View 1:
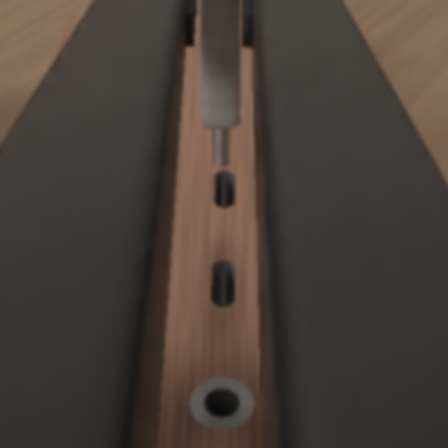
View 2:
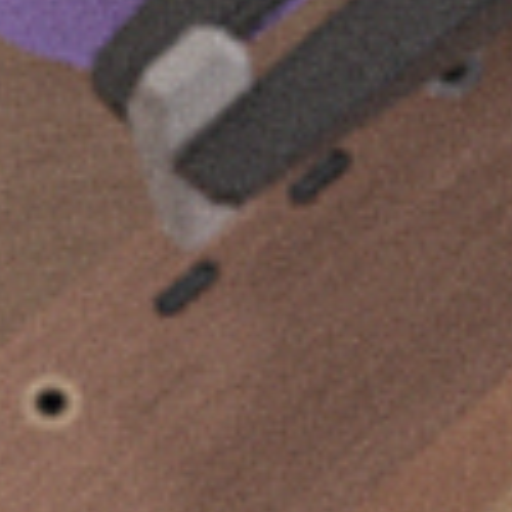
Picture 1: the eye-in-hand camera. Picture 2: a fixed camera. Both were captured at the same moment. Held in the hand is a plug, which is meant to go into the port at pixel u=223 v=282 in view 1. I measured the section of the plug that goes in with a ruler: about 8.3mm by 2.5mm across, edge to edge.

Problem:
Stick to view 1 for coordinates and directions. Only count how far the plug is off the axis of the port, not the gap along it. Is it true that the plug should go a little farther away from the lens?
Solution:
No

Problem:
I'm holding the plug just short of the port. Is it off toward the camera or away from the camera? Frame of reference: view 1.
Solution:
It's off away from the camera.

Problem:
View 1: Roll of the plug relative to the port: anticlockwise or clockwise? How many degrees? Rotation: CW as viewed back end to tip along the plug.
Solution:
0°

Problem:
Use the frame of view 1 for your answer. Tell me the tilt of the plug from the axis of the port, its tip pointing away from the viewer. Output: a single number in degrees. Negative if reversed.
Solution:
-9
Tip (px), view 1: (221, 155)
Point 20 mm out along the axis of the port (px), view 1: (223, 157)
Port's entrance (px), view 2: (319, 176)
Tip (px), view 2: (222, 223)
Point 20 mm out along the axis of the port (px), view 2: (325, 87)
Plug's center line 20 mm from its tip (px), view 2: (204, 153)
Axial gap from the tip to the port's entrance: 0.9 cm
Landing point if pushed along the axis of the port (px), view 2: (221, 263)
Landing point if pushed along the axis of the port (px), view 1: (220, 209)

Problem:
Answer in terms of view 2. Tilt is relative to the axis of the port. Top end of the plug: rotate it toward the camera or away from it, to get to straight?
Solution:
Away

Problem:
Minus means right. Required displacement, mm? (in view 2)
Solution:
-10 mm

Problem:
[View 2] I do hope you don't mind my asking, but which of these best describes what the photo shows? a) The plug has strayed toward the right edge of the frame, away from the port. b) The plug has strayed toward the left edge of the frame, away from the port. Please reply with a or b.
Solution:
b
